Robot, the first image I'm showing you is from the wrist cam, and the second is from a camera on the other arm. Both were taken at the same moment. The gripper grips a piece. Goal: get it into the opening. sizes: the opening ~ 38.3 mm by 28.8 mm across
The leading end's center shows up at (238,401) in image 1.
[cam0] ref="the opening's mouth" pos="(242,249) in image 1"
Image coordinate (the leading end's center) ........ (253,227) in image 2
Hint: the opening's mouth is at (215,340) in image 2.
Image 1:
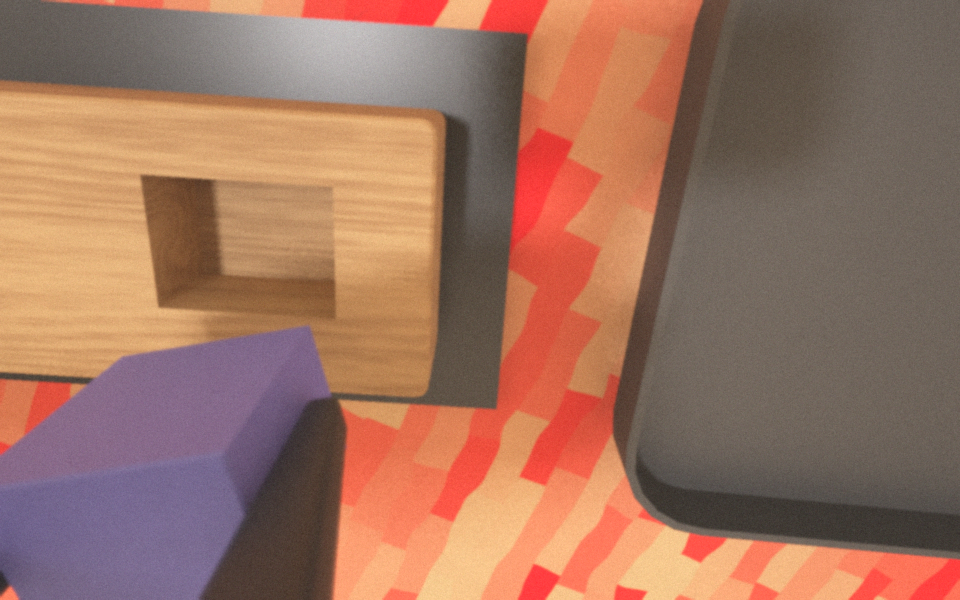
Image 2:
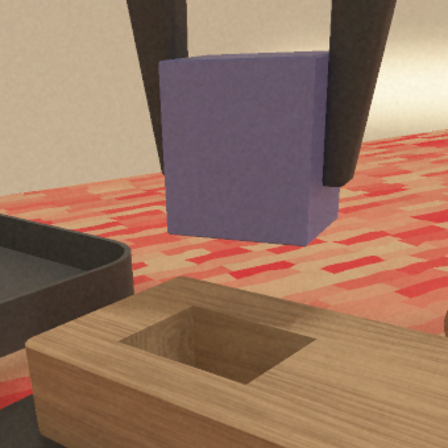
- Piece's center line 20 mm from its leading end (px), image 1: (191,466)
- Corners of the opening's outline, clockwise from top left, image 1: (139,174), (332,186), (336,319), (158,308)
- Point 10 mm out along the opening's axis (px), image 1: (222,264)
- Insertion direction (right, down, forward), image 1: [0.01, -0.36, 0.93]
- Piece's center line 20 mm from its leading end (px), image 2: (254,143)
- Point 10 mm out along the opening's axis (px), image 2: (215,301)
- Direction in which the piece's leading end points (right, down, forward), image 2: [0.05, 0.88, 0.47]
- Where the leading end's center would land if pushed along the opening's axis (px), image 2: (253,306)
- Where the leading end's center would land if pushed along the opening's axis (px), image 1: (274,351)
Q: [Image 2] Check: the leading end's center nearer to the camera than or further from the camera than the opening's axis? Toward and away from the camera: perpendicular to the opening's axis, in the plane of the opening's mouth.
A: Further
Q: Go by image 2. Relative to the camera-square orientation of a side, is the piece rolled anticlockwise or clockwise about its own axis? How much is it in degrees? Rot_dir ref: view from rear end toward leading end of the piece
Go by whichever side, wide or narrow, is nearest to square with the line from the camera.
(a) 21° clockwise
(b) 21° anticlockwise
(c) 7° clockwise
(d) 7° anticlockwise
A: a
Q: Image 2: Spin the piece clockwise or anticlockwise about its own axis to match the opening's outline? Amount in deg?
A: Clockwise, 14°
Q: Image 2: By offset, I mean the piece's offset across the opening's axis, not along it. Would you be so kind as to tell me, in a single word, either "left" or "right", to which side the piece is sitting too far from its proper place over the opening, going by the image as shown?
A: right
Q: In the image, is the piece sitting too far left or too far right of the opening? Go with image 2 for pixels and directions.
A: Right
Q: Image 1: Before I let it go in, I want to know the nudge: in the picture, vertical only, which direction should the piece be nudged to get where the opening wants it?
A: Up
